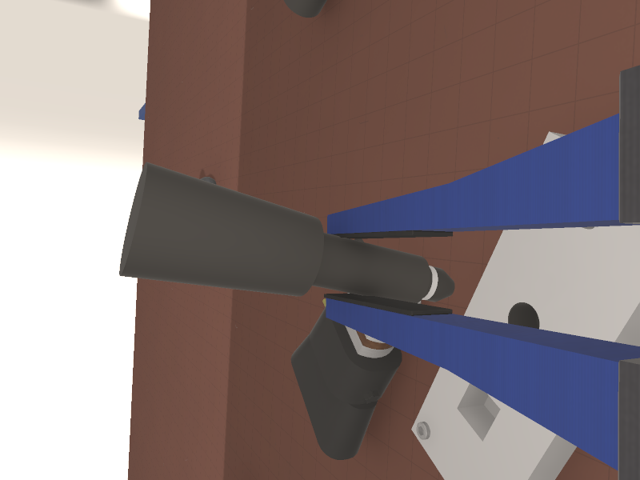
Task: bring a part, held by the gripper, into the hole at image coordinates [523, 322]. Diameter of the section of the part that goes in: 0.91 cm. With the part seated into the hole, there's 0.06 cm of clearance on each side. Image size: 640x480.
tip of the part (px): [448, 287]
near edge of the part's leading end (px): [454, 287]
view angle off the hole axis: 42°
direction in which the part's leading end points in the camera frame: [0.89, 0.21, 0.40]
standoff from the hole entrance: 19.2 mm
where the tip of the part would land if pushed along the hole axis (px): [501, 287]
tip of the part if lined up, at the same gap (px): [469, 324]

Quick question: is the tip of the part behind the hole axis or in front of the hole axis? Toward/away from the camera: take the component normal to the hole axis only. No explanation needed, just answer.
behind

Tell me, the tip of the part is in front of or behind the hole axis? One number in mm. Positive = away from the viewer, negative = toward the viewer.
6.9

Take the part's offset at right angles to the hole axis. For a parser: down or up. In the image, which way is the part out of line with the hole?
up

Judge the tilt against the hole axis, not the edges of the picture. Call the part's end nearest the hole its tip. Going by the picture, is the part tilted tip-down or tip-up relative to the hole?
tip-down

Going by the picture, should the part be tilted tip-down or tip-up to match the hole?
tip-up

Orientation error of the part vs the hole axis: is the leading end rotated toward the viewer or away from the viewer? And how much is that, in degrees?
toward, 2°

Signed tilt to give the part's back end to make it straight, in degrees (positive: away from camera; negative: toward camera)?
-2°
